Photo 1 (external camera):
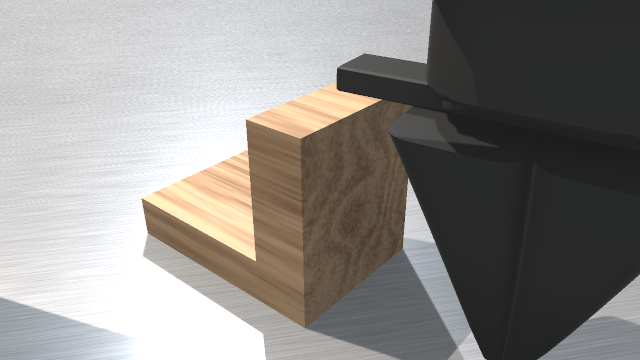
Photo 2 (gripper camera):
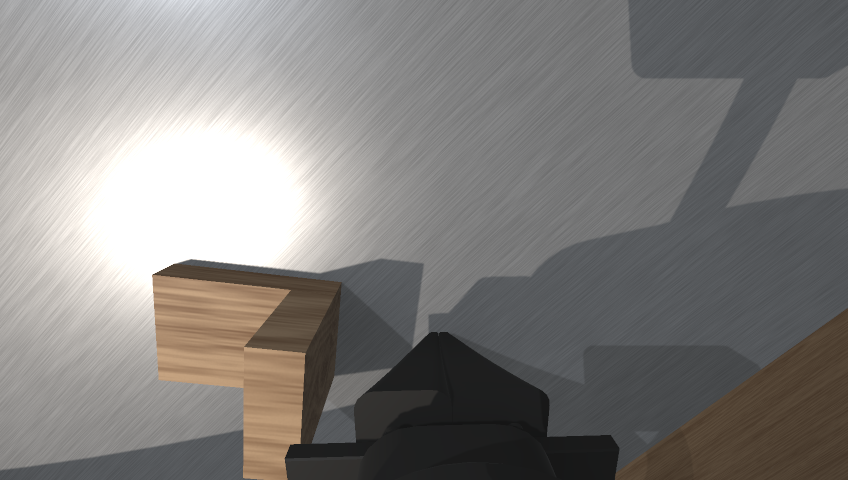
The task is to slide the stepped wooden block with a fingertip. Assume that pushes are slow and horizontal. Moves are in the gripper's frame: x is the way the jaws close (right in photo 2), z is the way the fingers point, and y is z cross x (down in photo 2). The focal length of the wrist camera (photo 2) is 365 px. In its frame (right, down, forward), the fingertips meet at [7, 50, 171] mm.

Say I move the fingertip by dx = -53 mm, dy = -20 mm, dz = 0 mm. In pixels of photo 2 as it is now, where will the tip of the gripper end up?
[320, 308]

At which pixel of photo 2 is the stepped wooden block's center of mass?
[268, 348]

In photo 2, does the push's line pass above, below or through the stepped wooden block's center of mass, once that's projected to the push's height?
Above it

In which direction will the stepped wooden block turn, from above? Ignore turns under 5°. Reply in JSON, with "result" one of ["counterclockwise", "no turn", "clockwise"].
{"result": "counterclockwise"}

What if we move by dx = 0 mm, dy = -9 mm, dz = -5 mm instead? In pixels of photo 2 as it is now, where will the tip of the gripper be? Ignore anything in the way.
[439, 334]
